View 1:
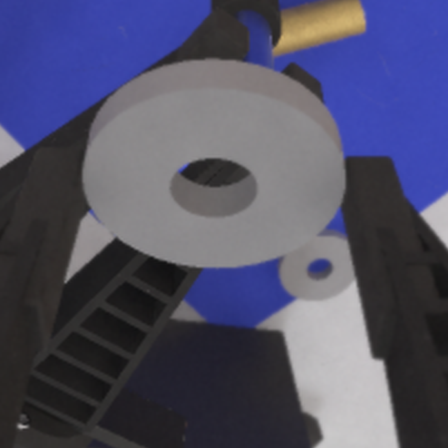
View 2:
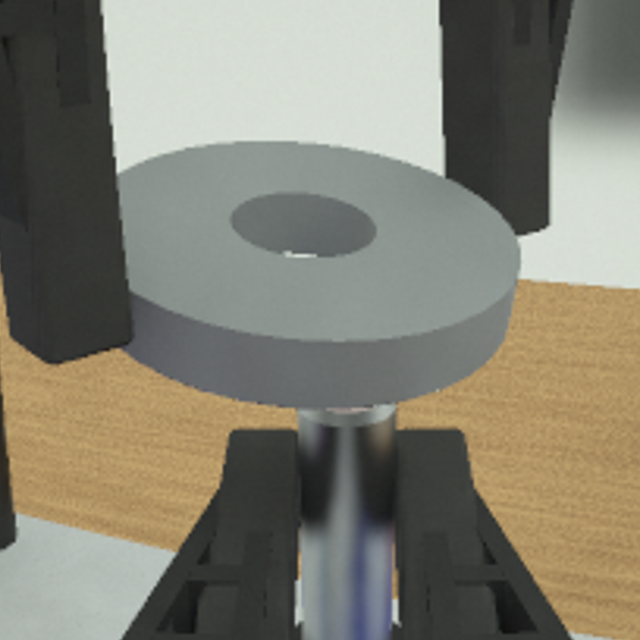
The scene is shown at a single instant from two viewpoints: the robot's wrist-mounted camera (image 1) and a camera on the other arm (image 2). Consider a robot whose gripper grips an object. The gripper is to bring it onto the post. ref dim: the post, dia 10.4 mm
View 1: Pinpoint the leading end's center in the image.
(214, 158)
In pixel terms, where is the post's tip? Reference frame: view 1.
(250, 114)
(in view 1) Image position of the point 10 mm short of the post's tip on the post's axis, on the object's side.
(251, 146)
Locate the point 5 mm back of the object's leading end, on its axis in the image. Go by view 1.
(214, 181)
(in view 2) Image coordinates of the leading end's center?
(297, 286)
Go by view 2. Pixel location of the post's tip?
(346, 394)
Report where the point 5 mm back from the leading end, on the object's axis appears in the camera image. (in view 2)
(302, 239)
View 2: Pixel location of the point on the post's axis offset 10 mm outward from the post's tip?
(346, 304)
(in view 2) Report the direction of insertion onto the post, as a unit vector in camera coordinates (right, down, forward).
[0.00, 0.92, 0.39]
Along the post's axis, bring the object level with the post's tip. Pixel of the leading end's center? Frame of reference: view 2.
(300, 410)
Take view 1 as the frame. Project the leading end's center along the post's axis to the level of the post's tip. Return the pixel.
(215, 113)
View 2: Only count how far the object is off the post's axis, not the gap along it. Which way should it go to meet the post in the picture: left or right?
Right
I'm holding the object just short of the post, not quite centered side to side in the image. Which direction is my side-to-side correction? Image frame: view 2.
Rightward.
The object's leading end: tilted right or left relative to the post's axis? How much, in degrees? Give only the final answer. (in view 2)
left, 6 degrees
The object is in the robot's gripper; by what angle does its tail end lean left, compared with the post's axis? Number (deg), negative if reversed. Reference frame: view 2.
-6
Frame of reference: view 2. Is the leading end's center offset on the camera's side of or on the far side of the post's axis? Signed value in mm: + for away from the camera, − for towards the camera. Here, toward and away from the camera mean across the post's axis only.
-4
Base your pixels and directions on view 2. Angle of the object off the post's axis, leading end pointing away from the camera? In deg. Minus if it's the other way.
8
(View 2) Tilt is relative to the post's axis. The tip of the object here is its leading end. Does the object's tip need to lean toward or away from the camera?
It needs to lean toward the camera.
